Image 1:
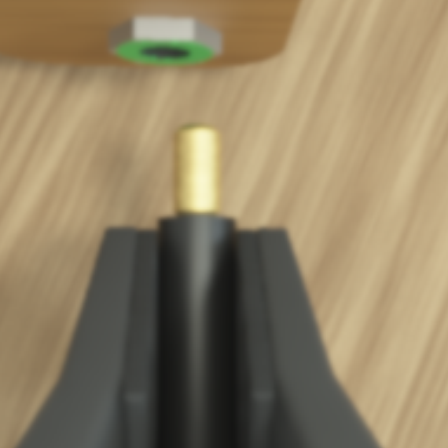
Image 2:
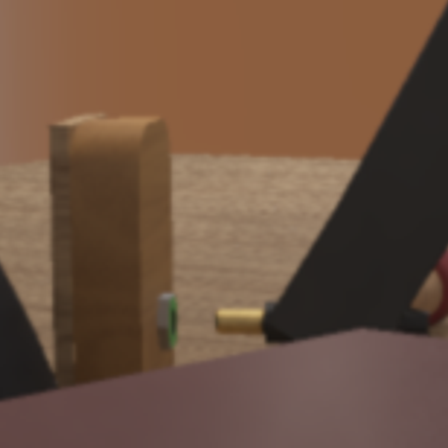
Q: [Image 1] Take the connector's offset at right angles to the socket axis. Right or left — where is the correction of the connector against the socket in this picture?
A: Left
